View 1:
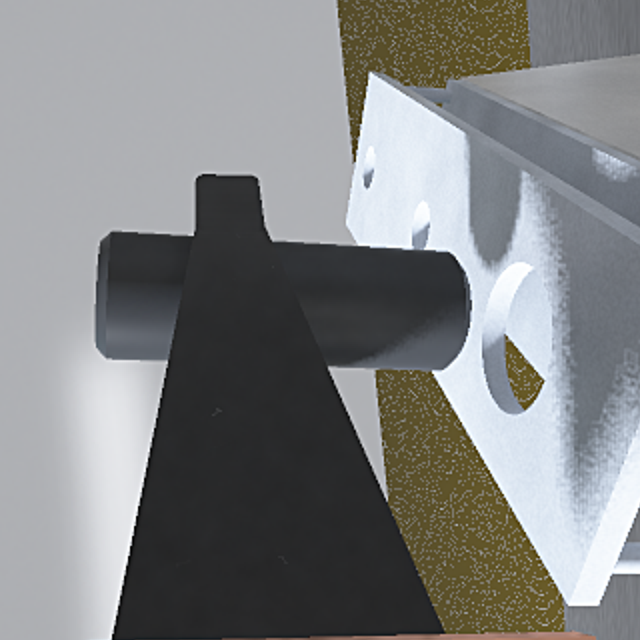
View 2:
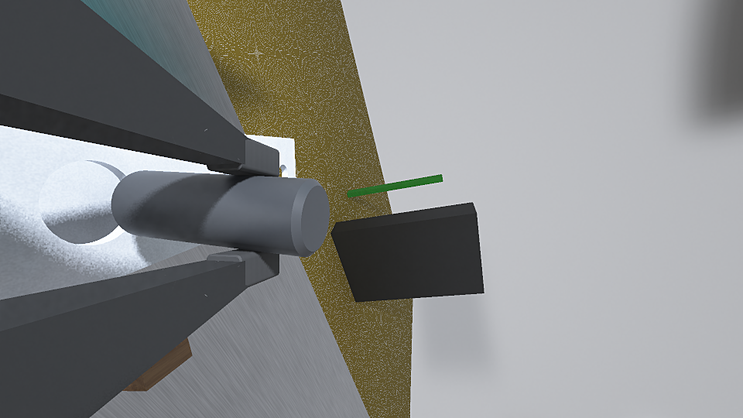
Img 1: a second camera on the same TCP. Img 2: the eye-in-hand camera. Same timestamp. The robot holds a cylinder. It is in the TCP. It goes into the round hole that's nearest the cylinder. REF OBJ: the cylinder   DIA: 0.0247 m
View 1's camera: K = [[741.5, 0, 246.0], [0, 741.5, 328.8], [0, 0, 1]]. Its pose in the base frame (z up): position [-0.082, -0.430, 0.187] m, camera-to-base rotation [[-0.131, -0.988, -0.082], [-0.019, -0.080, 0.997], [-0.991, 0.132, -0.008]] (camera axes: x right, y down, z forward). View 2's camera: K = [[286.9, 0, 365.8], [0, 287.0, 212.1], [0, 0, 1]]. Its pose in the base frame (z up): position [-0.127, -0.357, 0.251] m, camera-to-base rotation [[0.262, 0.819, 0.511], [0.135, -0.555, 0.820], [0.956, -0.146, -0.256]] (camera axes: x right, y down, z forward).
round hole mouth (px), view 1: [513, 338]
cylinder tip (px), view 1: [449, 311]
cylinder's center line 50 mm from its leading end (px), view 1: [207, 300]
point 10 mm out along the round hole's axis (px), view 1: [464, 336]
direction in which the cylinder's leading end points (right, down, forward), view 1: [0.99, 0.04, 0.15]
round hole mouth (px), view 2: [94, 203]
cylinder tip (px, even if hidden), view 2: [143, 203]
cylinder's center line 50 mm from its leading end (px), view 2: [258, 213]
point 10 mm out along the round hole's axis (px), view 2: [117, 204]
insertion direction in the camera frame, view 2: [-0.97, -0.06, 0.22]
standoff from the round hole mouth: 10.5 mm
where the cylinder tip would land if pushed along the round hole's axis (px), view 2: [121, 201]
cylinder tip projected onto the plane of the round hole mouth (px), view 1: [498, 314]
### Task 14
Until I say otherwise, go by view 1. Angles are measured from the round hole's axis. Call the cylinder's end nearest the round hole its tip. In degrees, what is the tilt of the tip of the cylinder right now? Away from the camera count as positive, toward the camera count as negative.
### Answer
+3°
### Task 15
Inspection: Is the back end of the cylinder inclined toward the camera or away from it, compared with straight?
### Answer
The back end is inclined 3° toward the camera.
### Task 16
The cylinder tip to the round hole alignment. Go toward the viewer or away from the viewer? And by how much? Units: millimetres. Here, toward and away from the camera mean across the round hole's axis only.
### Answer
toward, 7.6 mm
